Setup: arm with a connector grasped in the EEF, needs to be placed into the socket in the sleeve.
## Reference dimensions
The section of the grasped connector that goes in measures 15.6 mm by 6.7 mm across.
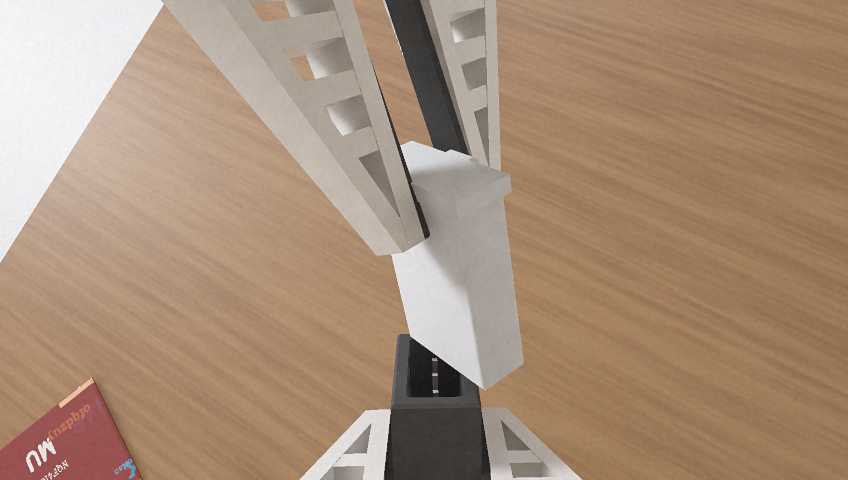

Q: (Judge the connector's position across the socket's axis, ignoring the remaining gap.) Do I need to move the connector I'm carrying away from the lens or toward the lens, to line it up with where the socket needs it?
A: I need to move it away from the lens.

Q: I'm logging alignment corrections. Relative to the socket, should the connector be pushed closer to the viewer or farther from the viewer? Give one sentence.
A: It should be pushed farther from the viewer.

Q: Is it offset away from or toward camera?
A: Toward

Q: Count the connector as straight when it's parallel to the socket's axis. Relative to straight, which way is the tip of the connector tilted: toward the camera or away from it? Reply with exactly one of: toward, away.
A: away

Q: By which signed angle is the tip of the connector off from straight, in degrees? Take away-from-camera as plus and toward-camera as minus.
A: +13°

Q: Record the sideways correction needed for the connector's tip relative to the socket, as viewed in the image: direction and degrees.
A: Left, 8°

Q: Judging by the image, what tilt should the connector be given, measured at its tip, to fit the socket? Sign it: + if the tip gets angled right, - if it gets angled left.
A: -8°

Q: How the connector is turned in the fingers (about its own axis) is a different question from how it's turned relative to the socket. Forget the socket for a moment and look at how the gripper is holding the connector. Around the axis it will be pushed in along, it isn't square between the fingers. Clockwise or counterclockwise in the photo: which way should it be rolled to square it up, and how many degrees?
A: counterclockwise, 15 degrees

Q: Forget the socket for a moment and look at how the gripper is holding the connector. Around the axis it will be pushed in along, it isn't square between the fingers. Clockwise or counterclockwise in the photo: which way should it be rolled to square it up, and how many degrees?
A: counterclockwise, 15 degrees

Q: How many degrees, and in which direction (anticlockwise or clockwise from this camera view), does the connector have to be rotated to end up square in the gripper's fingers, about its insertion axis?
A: 15°, anticlockwise

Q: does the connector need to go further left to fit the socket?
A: yes

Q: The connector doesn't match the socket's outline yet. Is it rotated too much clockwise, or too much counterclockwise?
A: It's rotated too much counterclockwise.
